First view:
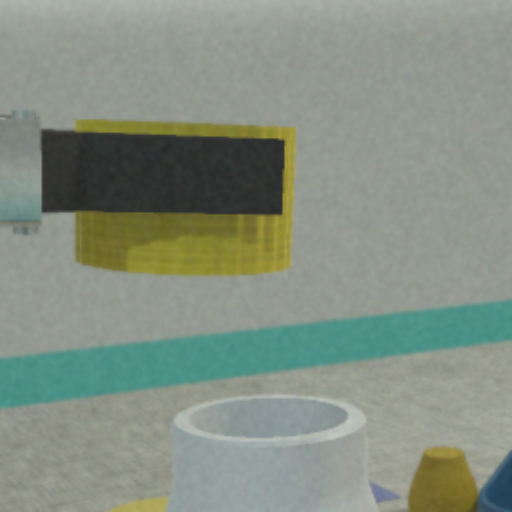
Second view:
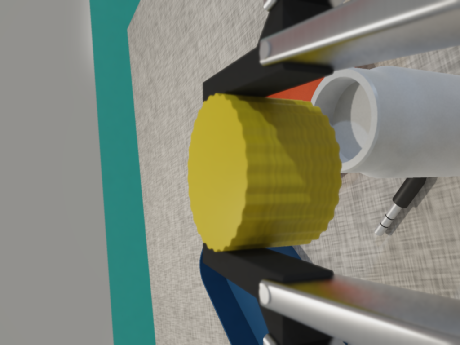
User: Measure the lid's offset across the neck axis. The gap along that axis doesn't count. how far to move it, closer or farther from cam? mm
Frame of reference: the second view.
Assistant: farther, 16 mm
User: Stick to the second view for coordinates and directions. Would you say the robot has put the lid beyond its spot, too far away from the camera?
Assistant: No
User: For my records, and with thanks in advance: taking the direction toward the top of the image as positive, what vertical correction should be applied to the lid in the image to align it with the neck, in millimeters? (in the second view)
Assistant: +20 mm
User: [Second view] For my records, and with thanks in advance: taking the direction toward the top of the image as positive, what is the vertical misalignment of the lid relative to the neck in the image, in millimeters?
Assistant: -20 mm
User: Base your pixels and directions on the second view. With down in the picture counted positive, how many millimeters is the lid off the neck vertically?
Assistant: 20 mm
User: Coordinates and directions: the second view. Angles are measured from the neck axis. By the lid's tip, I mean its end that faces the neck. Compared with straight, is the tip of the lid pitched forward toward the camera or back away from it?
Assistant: The tip is pitched forward toward the camera.
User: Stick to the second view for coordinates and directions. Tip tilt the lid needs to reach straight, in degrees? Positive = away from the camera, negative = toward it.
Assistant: +4°
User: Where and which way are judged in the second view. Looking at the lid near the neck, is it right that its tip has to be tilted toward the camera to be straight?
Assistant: No
